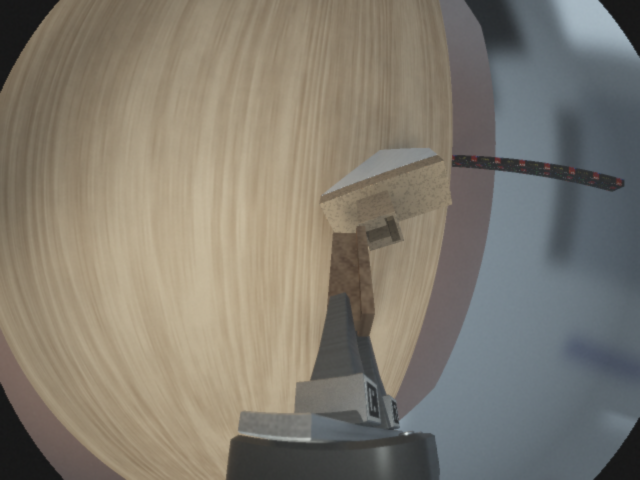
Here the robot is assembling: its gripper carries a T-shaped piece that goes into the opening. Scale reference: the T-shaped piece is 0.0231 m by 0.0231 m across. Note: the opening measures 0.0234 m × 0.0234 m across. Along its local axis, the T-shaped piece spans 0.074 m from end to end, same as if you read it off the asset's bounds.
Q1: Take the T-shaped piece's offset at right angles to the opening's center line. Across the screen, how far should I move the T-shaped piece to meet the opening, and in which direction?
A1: 25.4 mm to the right
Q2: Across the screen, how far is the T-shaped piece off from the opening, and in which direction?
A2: 25.4 mm to the left
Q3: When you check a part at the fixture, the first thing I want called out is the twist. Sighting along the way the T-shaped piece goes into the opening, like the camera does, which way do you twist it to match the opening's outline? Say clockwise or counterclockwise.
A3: counterclockwise
